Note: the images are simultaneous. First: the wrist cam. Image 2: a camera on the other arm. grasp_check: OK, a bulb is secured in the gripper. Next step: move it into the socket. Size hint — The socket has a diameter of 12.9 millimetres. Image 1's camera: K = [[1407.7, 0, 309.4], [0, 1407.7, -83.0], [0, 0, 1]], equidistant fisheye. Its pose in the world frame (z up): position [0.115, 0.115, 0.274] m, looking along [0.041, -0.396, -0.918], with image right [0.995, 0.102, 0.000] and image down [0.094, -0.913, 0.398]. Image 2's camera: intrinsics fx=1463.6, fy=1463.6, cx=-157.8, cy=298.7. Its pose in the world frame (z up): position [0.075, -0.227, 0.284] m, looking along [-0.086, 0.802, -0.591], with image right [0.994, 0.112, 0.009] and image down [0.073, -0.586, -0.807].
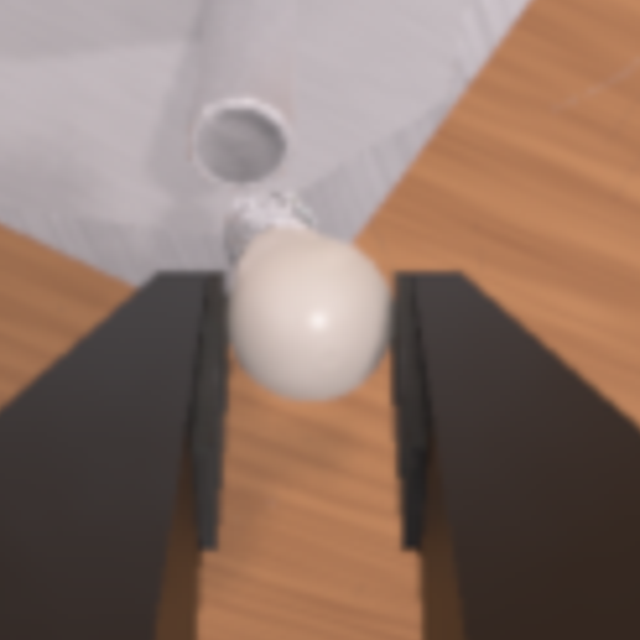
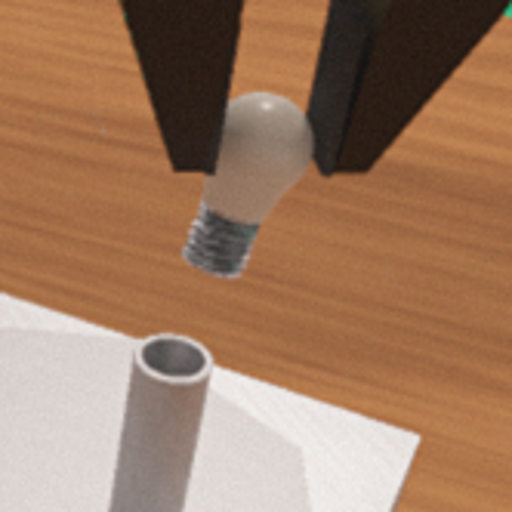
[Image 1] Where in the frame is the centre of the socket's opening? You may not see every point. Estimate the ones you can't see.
(240, 146)
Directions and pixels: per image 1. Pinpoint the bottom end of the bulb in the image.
(266, 227)
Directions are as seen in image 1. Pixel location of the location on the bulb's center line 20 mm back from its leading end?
(300, 300)
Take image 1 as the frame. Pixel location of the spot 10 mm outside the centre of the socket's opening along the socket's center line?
(237, 185)
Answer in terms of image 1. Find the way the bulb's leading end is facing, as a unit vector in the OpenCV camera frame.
[-0.23, -0.22, 0.95]
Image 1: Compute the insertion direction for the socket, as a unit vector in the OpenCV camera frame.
[0.00, -0.40, 0.92]
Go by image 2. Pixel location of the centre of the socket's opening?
(173, 357)
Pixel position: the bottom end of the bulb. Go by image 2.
(211, 264)
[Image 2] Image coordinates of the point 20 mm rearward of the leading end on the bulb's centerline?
(249, 168)
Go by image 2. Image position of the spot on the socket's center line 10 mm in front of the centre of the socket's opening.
(180, 317)
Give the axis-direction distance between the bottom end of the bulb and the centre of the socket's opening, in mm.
22
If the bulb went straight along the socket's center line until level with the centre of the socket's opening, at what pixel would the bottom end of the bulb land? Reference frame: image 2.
(194, 353)
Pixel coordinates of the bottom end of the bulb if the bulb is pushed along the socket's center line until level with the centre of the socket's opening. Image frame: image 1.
(270, 139)
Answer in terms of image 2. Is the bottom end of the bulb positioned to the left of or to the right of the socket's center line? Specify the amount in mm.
4 mm right
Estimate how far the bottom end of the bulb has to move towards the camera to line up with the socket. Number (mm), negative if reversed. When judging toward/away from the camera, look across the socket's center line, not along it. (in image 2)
2
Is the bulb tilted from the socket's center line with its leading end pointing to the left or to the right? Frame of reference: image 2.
left
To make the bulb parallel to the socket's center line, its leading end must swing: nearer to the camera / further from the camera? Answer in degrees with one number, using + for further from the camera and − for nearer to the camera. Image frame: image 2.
13
